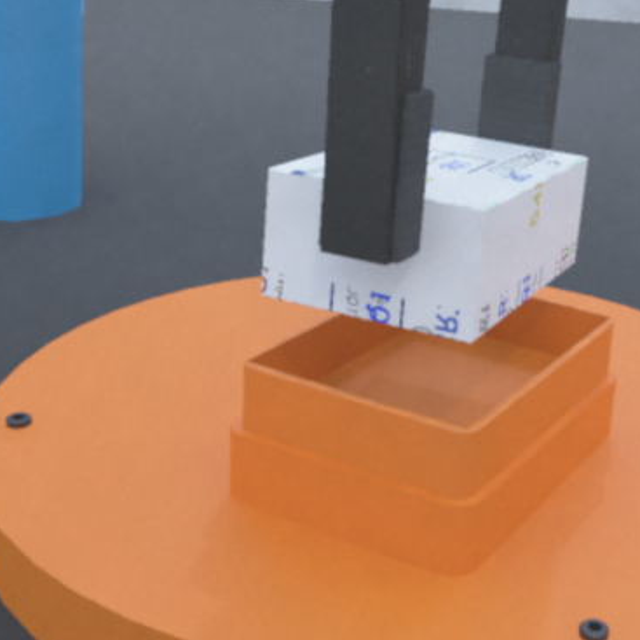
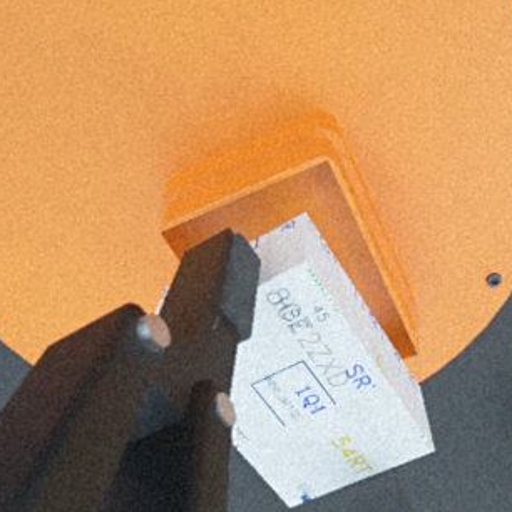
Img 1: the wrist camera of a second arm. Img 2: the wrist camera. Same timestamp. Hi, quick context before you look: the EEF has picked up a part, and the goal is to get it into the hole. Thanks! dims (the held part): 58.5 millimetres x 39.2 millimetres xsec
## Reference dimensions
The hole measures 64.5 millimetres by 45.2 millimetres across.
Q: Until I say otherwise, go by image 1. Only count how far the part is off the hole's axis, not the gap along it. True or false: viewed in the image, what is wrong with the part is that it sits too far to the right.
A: False
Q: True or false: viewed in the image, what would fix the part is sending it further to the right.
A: True
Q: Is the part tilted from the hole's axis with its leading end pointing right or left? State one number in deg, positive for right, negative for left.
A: -1
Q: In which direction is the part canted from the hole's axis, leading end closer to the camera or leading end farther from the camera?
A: Closer
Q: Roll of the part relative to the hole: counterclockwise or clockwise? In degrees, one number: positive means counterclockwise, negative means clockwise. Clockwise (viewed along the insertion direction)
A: 6
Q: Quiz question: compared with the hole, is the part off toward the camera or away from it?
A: Toward it
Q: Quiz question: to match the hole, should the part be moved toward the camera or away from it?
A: Away from it
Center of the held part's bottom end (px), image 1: [432, 278]
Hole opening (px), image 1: [444, 337]
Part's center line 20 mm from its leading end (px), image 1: [442, 175]
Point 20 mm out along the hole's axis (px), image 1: [451, 240]
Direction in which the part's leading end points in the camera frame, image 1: [-0.12, 0.96, 0.26]
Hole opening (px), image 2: [297, 297]
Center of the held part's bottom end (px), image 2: [297, 339]
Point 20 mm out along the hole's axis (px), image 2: [298, 345]
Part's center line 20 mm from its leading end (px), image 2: [296, 392]
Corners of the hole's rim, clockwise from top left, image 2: [159, 232], [328, 159], [418, 354], [273, 403]
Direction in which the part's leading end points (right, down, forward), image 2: [0.02, -0.52, 0.86]
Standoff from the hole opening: 13 mm
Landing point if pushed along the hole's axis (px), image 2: [297, 309]
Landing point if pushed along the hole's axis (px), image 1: [427, 340]
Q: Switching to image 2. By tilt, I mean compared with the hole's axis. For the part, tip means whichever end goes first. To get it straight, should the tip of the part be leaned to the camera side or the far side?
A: Lean it 2° to the camera side.
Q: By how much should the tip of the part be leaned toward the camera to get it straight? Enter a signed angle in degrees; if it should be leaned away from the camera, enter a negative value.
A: 2°
